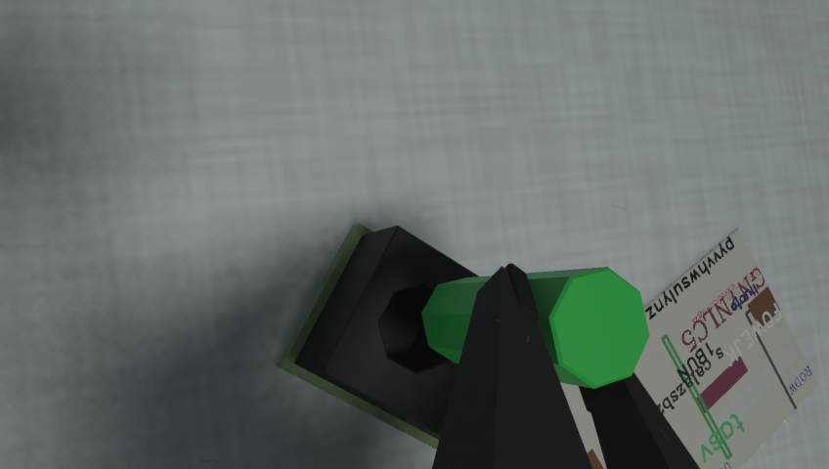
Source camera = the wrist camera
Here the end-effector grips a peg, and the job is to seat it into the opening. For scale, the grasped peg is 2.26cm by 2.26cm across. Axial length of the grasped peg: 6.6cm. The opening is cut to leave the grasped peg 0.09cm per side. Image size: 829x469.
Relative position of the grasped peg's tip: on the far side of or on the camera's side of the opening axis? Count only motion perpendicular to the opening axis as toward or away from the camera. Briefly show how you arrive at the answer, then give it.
Tip at (459, 319), opening at (421, 327)
Gap along the axis ≈ 13.1 mm
Pushed straight in, it lands at (440, 319)
Its miss has a component of 18.7 px away from the camera
Scale that way ≈ 3.03 px/mm
Offset = 18.7 / 3.03 = 6.2 mm
Final answer: far side

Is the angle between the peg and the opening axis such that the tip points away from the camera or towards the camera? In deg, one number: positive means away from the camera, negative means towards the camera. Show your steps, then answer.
If it were straight, the peg would be seen about 27° from end-on
It's seen about 25° from end-on
Its tail end leans 27 - 25 = 2° towards the camera, so its tip points away from the camera
Final answer: 2

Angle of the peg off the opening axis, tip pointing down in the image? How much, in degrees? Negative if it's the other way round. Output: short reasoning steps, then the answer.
Tip at (459, 319)
50 mm back along its center line: (557, 324)
If it were straight, that would be at (561, 324)
The difference has a component of 0.7 px down in the image
At about 4.56 px/mm, that's 0.7 / 4.56 = 0.2 mm
Its tail end leans asin(0.2 / 50) = 0° that way
Final answer: 0

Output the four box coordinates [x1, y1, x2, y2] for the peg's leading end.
[423, 281, 493, 359]

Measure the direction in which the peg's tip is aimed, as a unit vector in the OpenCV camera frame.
[-0.37, 0.09, 0.92]
